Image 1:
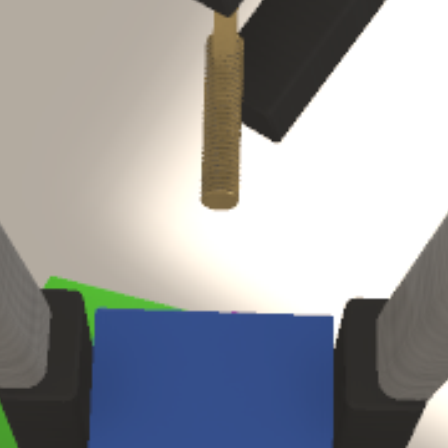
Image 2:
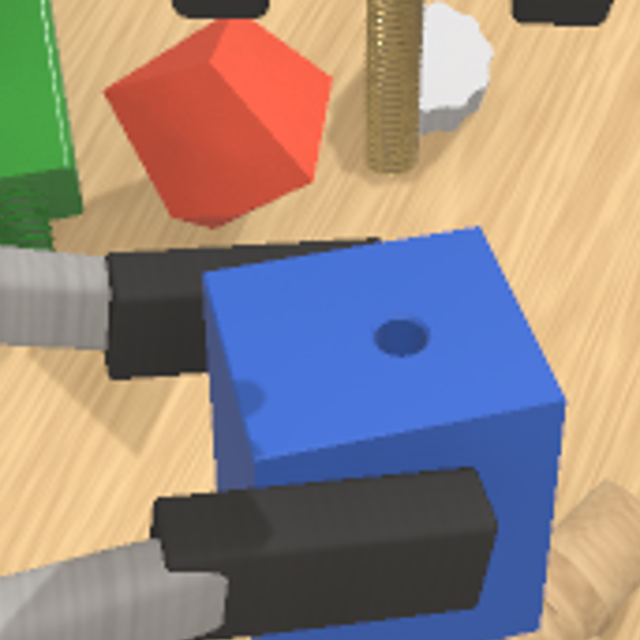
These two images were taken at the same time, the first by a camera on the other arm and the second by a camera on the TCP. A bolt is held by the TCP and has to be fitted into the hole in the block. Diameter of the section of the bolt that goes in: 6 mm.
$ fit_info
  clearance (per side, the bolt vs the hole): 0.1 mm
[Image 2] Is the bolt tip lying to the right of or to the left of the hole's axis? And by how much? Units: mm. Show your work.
Leading end at (390, 160), hole at (400, 334)
Gap along the axis ≈ 25.5 mm
Pushed straight in, it lands at (386, 332)
Its miss has a component of 13.7 px left
Scale that way ≈ 8.52 px/mm
Offset = 13.7 / 8.52 = 1.6 mm
So: left, 1.6 mm
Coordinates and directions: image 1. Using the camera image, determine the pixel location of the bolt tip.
(219, 201)
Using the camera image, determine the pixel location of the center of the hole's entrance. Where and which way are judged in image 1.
(220, 365)
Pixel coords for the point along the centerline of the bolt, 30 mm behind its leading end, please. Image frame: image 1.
(225, 24)
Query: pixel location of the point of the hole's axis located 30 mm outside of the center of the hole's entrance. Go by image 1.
(225, 179)
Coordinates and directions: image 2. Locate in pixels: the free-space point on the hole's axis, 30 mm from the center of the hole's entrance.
(406, 128)
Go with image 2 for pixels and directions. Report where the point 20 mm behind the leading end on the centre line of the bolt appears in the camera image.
(395, 3)
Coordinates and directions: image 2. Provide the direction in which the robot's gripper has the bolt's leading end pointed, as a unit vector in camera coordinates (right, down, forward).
[-0.01, 0.81, 0.59]
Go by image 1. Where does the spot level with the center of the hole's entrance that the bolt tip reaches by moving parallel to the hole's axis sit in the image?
(215, 362)
